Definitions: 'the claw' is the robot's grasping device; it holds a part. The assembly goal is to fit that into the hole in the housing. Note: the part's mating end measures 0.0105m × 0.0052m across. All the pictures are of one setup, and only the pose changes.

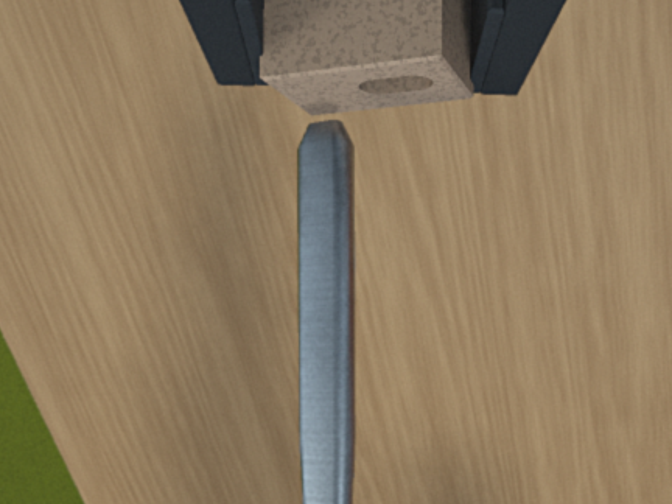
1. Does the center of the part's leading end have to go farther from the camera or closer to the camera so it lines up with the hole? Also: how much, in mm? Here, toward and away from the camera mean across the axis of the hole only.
closer, 4.7 mm
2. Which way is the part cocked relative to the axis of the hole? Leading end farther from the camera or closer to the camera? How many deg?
closer, 0.6 deg
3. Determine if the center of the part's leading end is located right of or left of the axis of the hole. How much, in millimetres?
left, 11.6 mm
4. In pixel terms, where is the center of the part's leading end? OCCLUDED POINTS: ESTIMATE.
x=325, y=123
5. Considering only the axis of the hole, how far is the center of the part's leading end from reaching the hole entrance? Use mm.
4.9 mm

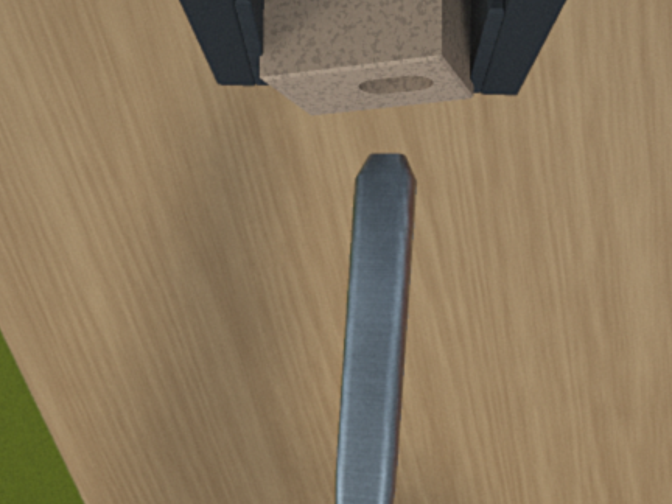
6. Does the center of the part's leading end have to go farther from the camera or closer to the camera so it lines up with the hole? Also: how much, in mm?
closer, 0.5 mm
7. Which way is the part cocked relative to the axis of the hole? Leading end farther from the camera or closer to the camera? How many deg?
closer, 0.4 deg
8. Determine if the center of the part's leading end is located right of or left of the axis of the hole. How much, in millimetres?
left, 1.4 mm
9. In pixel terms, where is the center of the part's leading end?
x=387, y=155
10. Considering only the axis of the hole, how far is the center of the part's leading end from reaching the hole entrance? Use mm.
11.1 mm

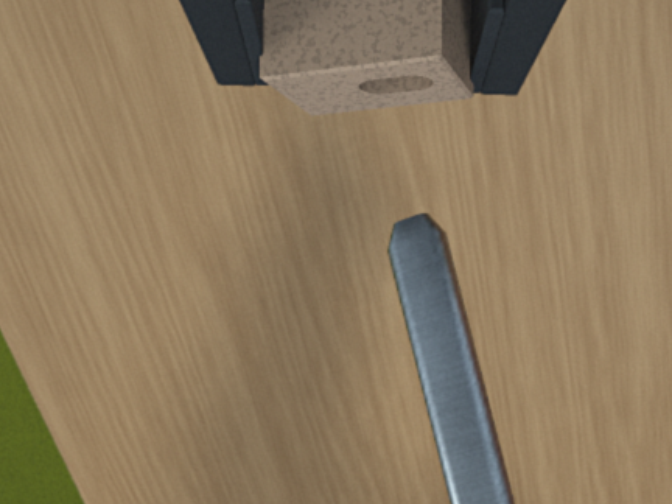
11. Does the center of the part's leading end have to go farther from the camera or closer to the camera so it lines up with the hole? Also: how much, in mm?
closer, 3.3 mm
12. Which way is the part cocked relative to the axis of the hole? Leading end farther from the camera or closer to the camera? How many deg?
farther, 5.4 deg
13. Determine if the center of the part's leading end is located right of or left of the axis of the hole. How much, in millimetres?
right, 2.5 mm
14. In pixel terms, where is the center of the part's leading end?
x=410, y=219
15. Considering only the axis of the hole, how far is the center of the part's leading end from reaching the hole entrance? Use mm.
20.9 mm

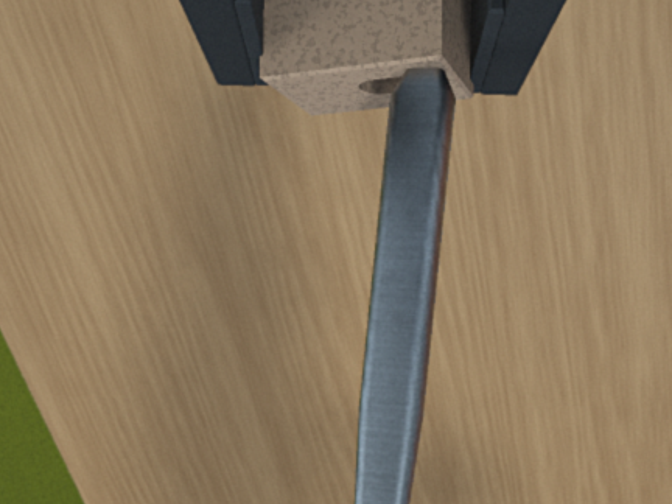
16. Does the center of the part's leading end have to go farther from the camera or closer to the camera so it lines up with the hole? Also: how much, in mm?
farther, 7.4 mm
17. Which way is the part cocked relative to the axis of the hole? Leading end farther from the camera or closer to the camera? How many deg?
farther, 1.3 deg
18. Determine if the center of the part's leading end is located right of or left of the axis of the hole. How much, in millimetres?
right, 4.6 mm
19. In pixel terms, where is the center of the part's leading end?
x=425, y=71
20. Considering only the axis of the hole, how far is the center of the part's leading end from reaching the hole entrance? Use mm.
0.4 mm

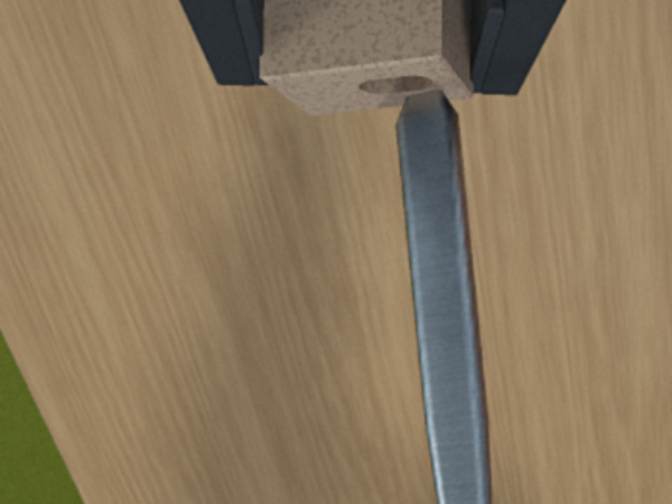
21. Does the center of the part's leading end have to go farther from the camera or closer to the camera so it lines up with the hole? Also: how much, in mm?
farther, 1.9 mm
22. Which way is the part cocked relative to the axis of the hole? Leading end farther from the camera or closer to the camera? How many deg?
farther, 1.4 deg
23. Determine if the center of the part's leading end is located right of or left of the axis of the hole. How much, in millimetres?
right, 4.6 mm
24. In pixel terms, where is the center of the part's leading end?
x=424, y=95
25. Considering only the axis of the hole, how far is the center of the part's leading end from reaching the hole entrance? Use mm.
2.3 mm

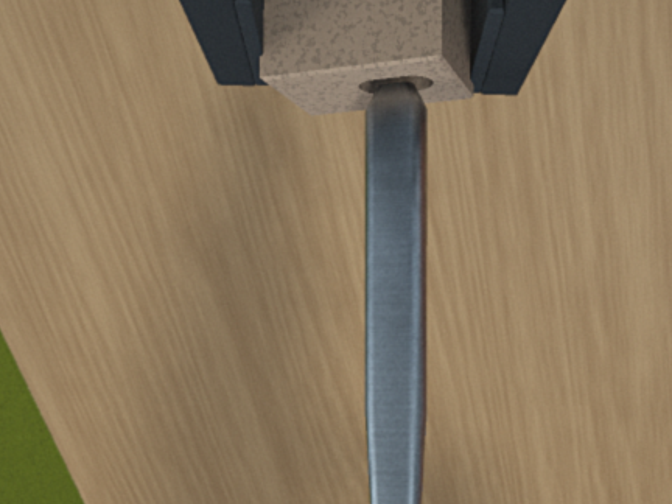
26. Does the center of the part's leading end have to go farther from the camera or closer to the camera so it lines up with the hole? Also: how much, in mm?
0.0 mm
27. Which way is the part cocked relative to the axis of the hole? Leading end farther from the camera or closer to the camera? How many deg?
0.0 deg
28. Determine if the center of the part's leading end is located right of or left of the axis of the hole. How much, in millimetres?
0.0 mm
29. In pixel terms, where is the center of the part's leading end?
x=395, y=86
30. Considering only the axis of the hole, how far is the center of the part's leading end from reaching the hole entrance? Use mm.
0.1 mm

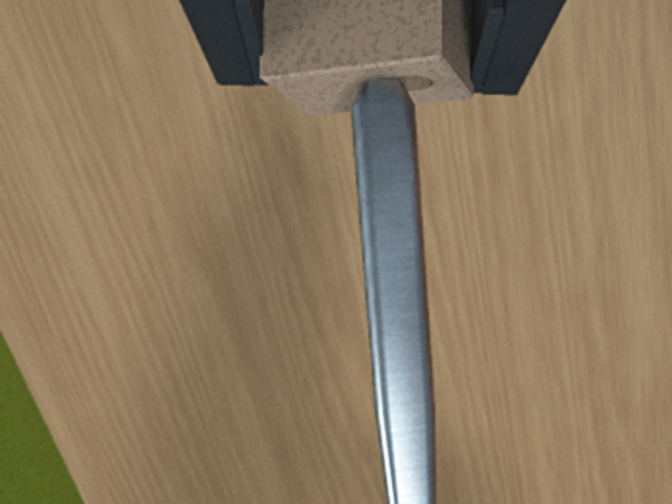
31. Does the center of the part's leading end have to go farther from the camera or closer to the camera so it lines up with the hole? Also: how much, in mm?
farther, 3.9 mm
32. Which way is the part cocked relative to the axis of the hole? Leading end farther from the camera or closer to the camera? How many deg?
closer, 10.6 deg
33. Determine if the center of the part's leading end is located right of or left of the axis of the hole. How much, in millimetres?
left, 2.4 mm
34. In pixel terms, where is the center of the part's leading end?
x=380, y=80
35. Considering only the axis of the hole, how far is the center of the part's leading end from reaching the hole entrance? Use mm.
0.6 mm

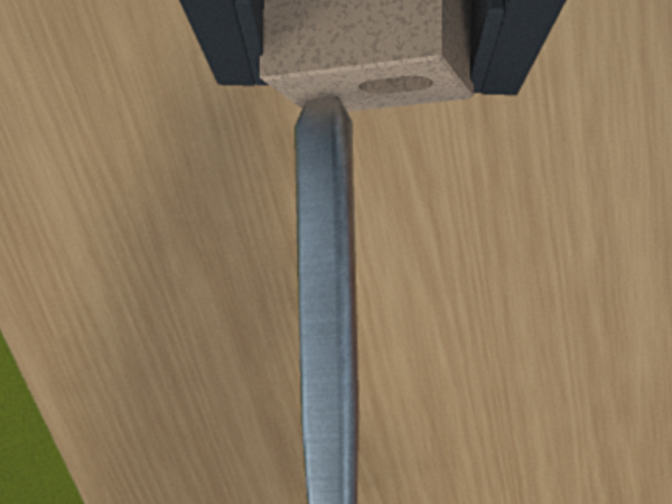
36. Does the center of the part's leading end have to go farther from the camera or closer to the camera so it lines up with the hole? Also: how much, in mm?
closer, 4.4 mm
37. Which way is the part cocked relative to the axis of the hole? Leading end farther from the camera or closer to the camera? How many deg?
farther, 2.7 deg
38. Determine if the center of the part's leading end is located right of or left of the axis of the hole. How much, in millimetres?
left, 12.0 mm
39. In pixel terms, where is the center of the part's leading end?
x=322, y=101
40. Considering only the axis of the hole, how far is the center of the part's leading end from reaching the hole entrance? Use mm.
1.3 mm
